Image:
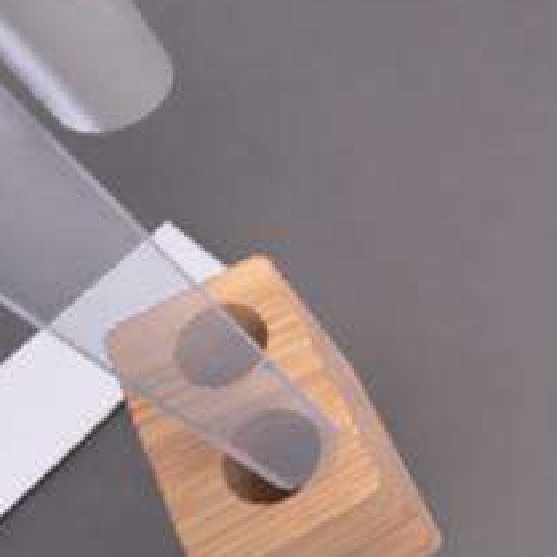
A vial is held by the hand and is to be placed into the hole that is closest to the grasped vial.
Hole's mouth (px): [271, 455]
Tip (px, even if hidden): [300, 449]
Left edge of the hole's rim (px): [222, 455]
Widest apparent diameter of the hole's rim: 107 px
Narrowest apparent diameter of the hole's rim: 88 px
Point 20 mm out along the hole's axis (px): [229, 424]
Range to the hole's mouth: 18.0 cm
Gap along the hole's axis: 0.64 cm
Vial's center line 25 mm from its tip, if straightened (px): [247, 405]

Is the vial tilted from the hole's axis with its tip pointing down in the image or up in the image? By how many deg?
0.0°
